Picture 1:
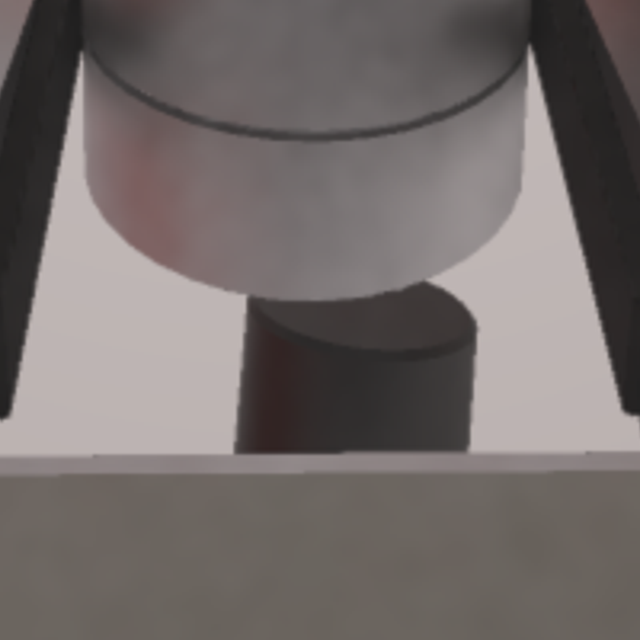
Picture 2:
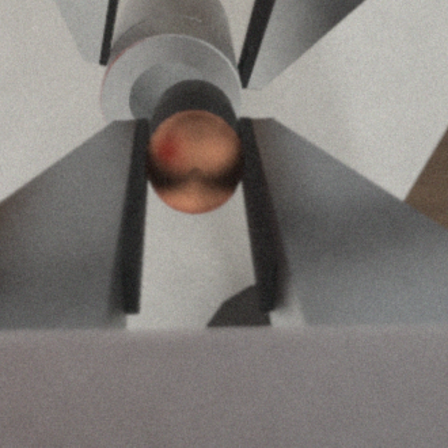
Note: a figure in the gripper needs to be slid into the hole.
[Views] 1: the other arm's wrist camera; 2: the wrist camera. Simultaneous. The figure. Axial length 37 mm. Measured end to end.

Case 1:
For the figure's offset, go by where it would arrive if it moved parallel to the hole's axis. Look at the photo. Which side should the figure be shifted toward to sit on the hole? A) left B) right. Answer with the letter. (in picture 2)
A
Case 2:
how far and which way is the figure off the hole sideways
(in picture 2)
4 mm right
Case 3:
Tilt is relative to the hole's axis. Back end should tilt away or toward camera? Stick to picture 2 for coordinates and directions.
away
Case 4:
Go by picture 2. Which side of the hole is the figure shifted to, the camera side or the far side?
The camera side, 1 mm.
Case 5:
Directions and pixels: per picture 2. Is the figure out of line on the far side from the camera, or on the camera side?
On the camera side, 1 mm.
